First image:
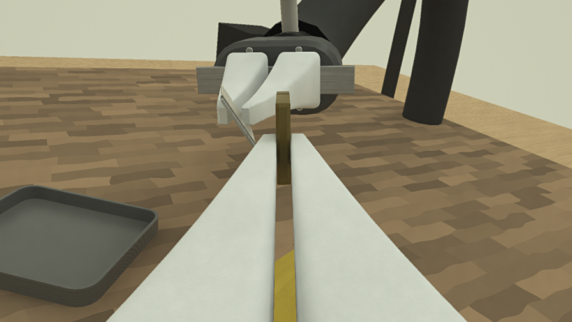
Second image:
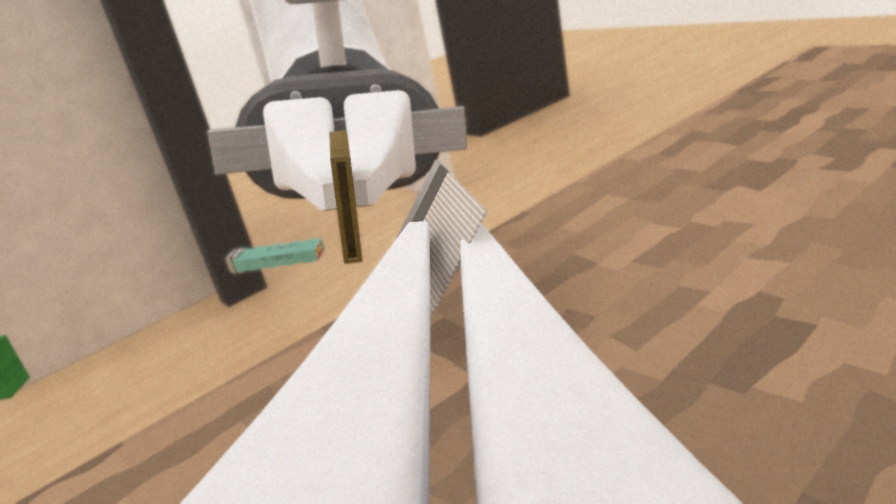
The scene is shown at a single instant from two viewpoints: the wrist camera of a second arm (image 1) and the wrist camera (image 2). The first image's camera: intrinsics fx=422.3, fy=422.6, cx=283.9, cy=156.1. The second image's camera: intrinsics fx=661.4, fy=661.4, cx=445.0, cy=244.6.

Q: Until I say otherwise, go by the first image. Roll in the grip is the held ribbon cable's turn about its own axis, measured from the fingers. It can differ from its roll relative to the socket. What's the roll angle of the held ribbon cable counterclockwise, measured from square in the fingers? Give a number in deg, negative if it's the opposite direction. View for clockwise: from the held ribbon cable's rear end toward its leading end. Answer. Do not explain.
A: -30

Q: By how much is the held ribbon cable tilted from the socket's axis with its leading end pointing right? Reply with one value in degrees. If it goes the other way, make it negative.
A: +8

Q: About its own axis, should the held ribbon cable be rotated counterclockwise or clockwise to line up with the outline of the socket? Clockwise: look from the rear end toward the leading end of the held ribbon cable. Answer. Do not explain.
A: counterclockwise

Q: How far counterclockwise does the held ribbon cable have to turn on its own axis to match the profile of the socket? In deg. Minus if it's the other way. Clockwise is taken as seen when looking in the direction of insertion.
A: +31
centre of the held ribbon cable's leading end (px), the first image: (239, 126)
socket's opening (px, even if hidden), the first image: (283, 128)
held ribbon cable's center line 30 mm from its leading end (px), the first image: (237, 110)
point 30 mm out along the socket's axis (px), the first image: (283, 112)
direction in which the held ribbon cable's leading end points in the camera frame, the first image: [0.14, 0.33, -0.93]
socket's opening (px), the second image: (347, 212)
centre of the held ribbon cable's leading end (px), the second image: (414, 204)
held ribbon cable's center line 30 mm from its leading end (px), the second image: (450, 252)
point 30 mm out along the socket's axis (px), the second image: (352, 266)
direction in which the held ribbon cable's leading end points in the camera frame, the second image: [-0.30, -0.41, 0.86]
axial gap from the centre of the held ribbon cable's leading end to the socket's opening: 1 mm
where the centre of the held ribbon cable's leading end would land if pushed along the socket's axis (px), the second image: (414, 202)
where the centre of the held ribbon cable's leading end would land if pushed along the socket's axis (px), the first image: (239, 127)

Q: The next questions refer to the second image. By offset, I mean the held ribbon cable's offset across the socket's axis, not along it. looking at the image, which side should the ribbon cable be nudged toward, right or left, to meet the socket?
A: left

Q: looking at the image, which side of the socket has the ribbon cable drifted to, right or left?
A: right
